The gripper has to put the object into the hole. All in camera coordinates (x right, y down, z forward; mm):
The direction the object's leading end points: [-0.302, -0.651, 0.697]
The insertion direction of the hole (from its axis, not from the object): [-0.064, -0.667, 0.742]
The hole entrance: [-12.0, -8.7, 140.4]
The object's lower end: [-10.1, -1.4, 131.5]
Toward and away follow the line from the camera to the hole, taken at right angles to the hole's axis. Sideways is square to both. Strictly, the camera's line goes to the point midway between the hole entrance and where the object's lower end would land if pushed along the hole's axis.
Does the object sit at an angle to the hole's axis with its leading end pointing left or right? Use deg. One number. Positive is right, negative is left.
-14

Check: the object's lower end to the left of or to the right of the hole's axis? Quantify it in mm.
right, 1.1 mm

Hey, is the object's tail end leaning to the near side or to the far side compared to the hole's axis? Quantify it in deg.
0°
